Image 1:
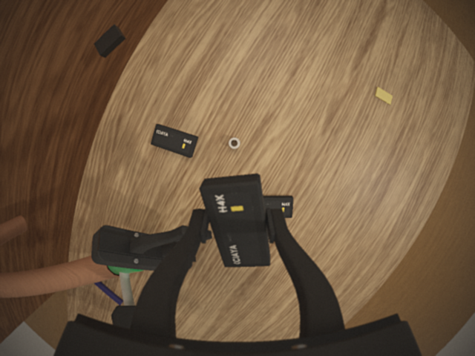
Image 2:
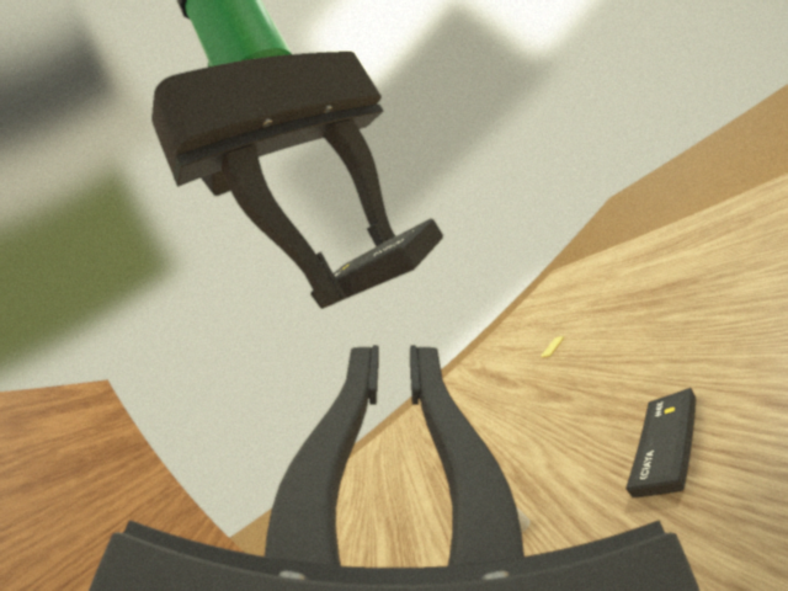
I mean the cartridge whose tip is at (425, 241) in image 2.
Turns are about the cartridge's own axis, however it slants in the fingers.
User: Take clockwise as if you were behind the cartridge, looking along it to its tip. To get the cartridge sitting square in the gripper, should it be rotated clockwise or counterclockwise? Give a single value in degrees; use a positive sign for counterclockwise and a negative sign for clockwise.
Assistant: 7
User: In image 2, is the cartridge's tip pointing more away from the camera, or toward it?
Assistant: toward
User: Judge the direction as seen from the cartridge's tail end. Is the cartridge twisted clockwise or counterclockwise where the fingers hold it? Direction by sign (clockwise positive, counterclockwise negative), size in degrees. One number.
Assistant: 7
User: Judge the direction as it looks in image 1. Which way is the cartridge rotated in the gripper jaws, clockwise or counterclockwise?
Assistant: clockwise
